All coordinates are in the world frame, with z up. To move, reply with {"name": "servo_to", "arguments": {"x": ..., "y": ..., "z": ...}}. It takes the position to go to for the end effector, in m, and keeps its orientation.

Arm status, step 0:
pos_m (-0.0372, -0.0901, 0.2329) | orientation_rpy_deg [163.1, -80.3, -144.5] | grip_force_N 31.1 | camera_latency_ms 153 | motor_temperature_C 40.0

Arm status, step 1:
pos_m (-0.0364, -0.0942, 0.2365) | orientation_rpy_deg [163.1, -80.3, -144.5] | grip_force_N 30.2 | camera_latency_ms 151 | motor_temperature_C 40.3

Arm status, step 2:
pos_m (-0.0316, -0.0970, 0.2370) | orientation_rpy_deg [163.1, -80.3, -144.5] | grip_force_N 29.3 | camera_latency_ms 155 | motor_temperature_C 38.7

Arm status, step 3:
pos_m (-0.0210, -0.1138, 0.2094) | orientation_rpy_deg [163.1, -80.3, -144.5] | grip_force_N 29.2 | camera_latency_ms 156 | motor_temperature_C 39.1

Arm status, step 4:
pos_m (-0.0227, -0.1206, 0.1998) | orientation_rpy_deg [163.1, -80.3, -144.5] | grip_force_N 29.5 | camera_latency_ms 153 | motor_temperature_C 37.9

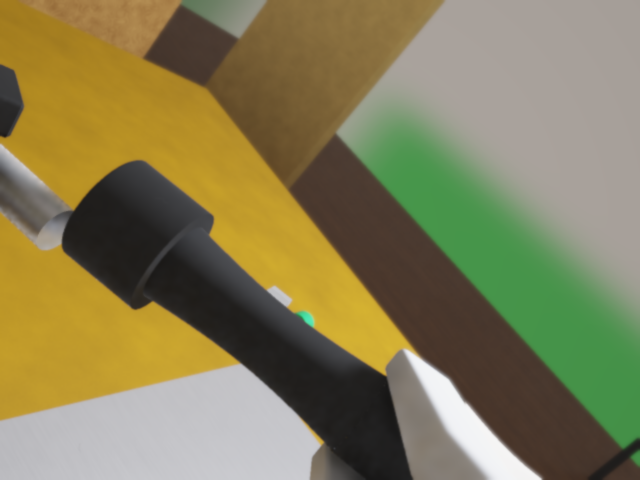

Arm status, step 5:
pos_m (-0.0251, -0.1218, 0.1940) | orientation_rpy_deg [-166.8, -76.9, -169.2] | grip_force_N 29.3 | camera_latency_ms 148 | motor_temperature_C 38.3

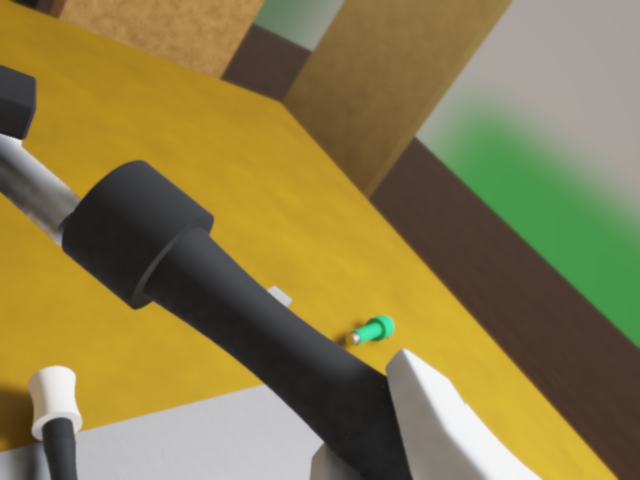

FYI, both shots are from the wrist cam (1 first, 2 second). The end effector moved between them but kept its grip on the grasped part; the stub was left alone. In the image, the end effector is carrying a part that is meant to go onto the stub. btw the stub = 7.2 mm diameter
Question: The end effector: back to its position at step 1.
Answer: {"name": "servo_to", "arguments": {"x": -0.0364, "y": -0.0942, "z": 0.2365}}
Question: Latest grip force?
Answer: 29.3 N
